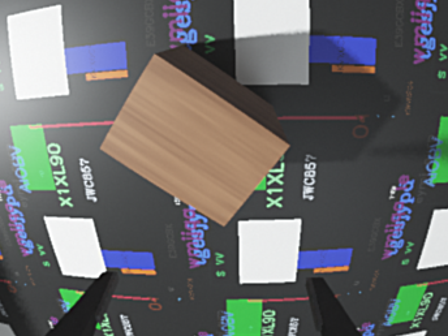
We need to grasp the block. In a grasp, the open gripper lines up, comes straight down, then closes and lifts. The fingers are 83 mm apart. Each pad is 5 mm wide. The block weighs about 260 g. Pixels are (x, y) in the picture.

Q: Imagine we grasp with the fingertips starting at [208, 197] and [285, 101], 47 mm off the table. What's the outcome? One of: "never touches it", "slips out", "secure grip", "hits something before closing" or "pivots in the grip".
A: secure grip
